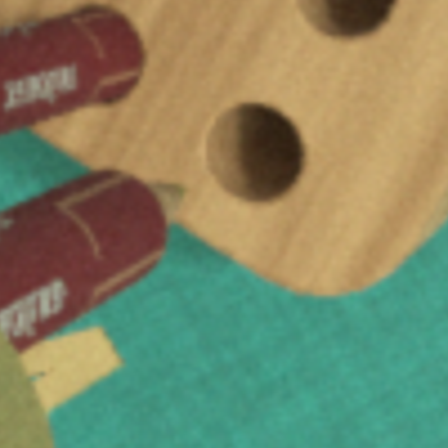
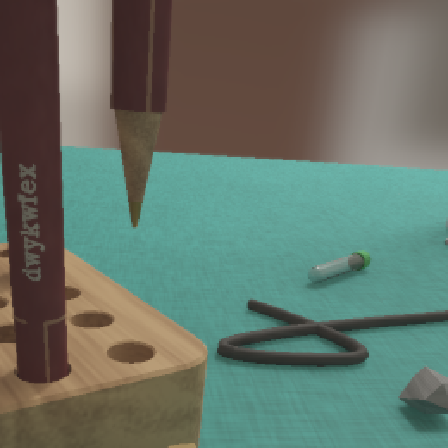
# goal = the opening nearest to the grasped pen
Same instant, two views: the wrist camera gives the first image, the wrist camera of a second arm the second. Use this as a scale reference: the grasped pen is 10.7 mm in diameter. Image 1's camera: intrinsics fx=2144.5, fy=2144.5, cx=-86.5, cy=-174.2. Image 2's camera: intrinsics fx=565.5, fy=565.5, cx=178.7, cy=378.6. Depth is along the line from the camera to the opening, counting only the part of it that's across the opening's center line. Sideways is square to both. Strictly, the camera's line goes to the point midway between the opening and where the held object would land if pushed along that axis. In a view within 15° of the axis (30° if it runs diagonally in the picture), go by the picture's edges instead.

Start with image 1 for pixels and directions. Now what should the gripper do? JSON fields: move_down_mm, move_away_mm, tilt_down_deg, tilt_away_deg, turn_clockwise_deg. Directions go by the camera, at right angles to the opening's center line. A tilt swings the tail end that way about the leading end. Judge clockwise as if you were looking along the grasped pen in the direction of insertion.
{"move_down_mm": -0.1, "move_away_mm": 0.0, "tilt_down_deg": 0, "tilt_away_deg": 0, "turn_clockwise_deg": 0}
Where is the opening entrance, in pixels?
(253, 152)
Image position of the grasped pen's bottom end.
(181, 190)
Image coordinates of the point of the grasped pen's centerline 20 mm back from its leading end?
(119, 222)
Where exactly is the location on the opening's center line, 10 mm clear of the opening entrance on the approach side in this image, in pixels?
(229, 164)
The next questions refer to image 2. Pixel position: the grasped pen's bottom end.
(134, 227)
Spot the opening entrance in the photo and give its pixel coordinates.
(130, 351)
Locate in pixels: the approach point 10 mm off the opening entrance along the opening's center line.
(131, 311)
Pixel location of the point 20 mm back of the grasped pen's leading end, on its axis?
(138, 124)
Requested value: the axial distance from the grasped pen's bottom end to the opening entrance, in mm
29
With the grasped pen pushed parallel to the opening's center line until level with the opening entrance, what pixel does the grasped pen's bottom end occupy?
(130, 351)
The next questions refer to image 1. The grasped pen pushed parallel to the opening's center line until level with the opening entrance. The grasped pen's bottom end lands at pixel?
(253, 153)
